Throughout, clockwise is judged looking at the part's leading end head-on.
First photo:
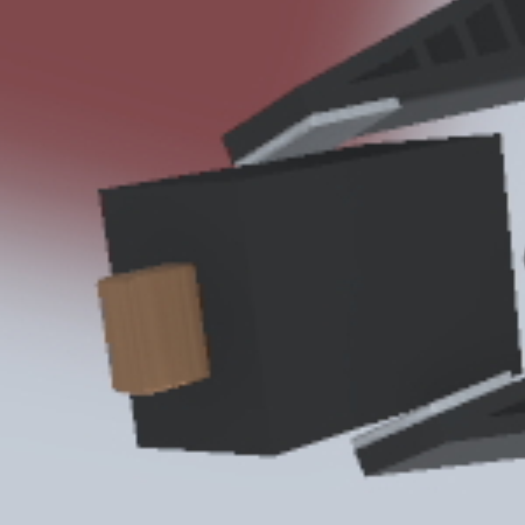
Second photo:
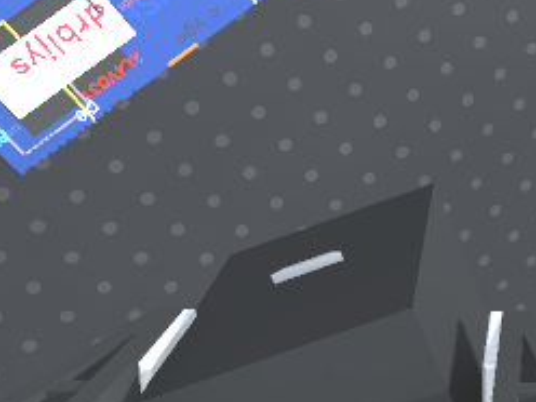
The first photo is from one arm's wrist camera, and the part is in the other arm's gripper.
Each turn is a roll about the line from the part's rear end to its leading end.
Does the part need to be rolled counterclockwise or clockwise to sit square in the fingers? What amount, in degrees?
counterclockwise, 20 degrees
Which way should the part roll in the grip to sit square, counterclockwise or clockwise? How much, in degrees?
counterclockwise, 20 degrees
